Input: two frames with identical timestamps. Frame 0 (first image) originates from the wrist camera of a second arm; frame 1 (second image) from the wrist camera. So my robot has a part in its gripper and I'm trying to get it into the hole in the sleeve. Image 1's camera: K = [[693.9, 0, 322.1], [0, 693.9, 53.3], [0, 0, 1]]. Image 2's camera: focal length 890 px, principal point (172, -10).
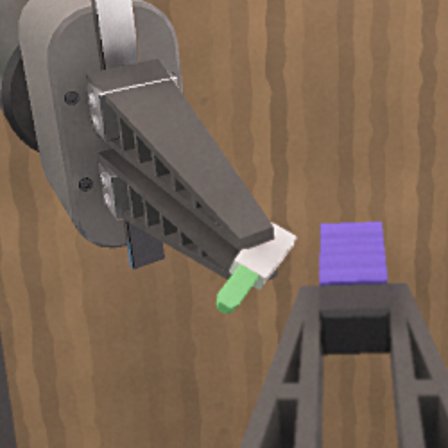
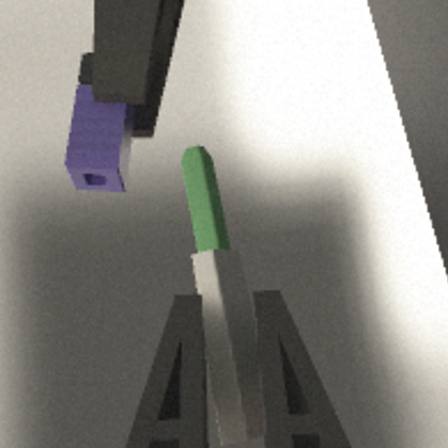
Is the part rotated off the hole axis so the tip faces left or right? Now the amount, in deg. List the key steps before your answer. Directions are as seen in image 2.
Tip at (195, 147)
30 mm back along its center line: (236, 358)
If it were straight, that would be at (180, 356)
The difference has a component of 59.5 px right
At about 7.37 px/mm, that's 59.5 / 7.37 = 8.1 mm
Its back end leans asin(8.1 / 30) = 16° that way, so its tip points left
=> 16° left

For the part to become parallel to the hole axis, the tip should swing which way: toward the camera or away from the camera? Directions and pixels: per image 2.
away

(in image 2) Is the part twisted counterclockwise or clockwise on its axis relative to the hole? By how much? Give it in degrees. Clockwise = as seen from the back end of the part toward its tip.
27° counterclockwise

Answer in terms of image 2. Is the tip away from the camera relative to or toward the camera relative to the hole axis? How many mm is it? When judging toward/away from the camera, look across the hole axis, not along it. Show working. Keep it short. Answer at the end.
Image 2: tip at (195, 147), hole at (95, 180)
Image 1: tip at (223, 308), hole at (352, 242)
Let g be the gap along the axis, d the offset away from image 2's camera, and s the offset to the right in image 2
s ≈ 15.9 mm
In image 2 it looks -6.6 mm out along the axis: 0.93 g + 0.36 d - 0.02 s = -6.6
In image 1 it looks -28.3 mm across the axis (right is positive): 0.99 d + 0.15 s = -28.3
Solving: g = 5.2 mm, d = -31.0 mm
=> 31.0 mm toward
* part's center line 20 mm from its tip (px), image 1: (253, 266)
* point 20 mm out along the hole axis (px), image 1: (350, 185)
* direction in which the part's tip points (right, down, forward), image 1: [-0.23, 0.15, -0.96]
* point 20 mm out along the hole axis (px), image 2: (80, 290)
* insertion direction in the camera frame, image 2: [0.08, -0.83, 0.55]
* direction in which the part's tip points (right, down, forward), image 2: [-0.18, -0.91, 0.38]
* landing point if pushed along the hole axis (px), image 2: (197, 116)
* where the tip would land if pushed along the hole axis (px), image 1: (219, 326)

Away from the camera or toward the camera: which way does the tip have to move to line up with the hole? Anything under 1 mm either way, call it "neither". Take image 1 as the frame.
toward
